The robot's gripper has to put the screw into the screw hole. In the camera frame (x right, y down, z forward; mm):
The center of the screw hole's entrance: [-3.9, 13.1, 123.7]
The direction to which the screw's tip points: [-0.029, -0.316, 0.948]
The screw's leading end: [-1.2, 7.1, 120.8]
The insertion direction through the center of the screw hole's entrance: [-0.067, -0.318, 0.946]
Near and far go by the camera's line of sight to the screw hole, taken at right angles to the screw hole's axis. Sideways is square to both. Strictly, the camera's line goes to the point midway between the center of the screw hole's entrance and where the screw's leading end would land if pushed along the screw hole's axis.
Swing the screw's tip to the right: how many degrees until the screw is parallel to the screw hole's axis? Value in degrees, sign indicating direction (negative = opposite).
-2

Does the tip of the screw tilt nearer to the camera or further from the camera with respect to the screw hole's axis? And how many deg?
0 deg

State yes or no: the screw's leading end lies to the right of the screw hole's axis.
yes

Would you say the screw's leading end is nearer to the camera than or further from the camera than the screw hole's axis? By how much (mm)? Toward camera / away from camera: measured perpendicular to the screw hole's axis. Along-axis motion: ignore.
6.3 mm nearer
